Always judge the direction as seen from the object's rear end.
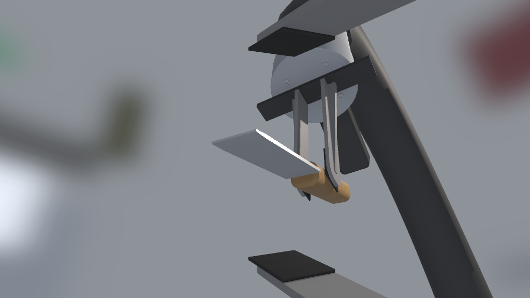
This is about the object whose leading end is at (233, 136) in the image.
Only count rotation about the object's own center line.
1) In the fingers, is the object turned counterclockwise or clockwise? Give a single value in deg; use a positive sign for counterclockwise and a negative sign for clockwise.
6
